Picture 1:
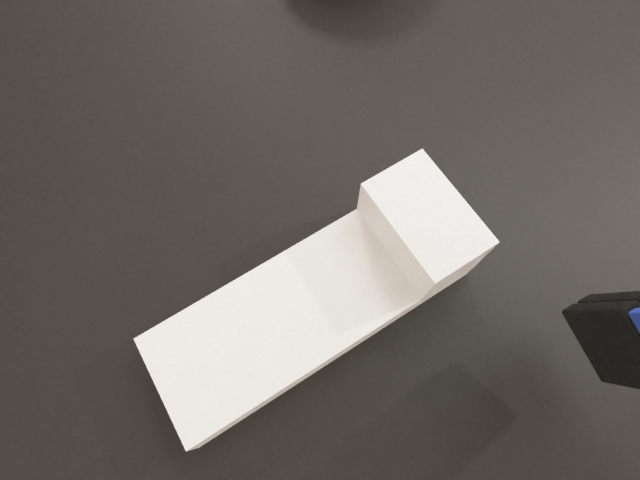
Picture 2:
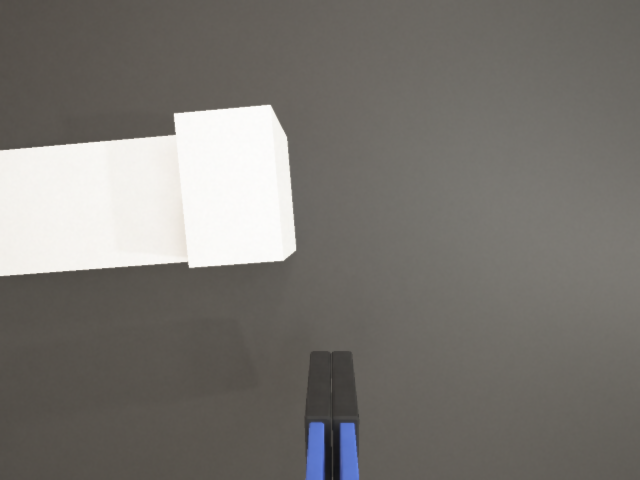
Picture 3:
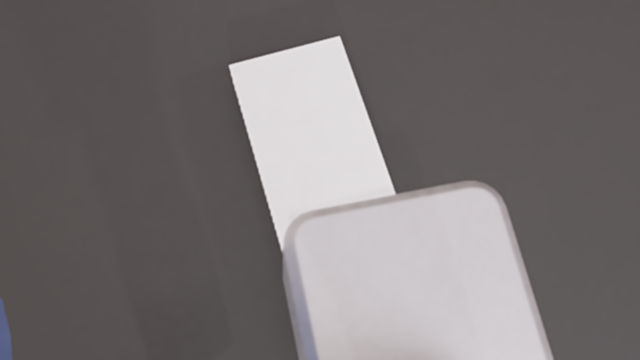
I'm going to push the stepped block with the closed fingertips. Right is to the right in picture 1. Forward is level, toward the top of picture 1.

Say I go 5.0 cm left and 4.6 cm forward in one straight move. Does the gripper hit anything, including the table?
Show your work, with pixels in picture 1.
Path of the gripper's tip: (595, 337) to (432, 211)
Height above the table: 2.7 cm to 2.7 cm
After 3.1 cm, a finger hits the stepped block at (486, 251).
Answer: Yes.
